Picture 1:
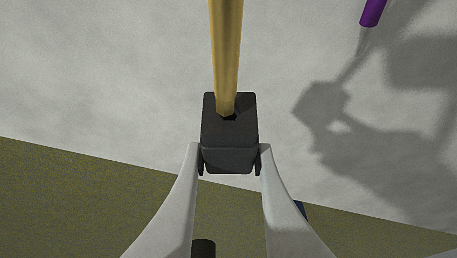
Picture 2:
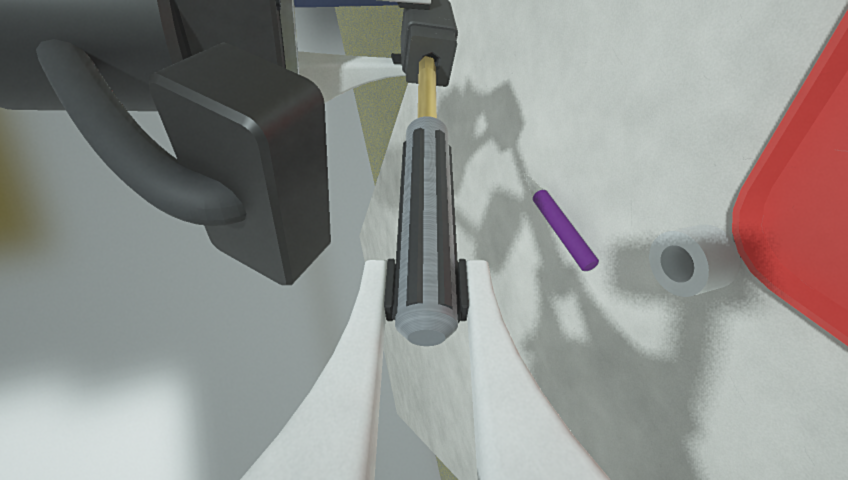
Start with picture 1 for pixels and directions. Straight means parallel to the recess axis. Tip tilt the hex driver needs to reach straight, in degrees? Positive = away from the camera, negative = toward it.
-4°
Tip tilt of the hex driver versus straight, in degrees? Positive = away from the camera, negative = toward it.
+4°
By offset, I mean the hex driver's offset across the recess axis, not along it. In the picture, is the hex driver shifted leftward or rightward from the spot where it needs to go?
It's shifted leftward.
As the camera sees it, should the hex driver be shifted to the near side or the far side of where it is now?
the far side
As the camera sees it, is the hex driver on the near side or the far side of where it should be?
the near side
